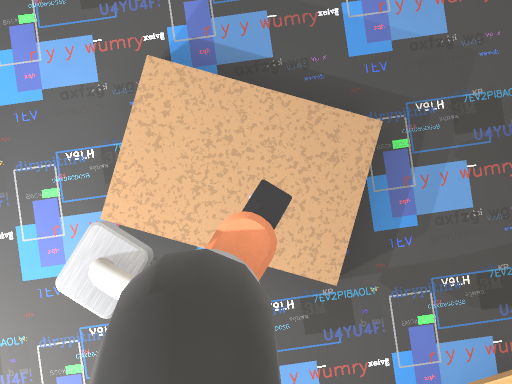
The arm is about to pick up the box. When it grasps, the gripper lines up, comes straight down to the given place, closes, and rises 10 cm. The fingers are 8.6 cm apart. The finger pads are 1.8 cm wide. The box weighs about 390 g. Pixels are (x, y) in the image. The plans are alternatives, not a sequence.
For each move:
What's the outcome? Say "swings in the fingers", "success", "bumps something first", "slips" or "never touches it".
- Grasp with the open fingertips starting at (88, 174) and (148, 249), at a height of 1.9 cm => slips
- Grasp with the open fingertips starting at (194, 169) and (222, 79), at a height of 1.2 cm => bumps something first
